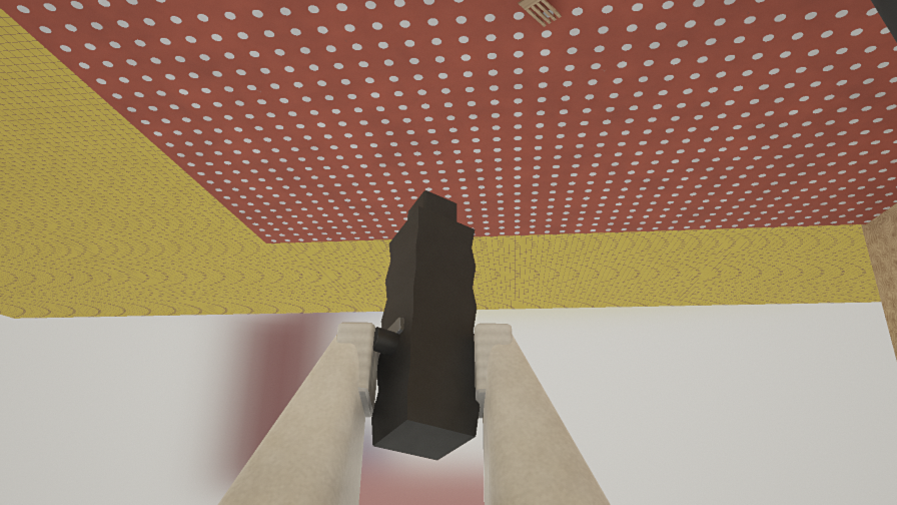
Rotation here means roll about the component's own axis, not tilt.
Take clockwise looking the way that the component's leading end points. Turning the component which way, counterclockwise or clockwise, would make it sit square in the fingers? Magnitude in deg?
31° counterclockwise
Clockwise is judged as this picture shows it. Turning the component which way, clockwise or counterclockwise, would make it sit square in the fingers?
counterclockwise
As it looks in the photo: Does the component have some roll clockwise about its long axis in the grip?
yes
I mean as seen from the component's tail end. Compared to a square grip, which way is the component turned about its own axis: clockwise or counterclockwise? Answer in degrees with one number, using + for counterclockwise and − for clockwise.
-31
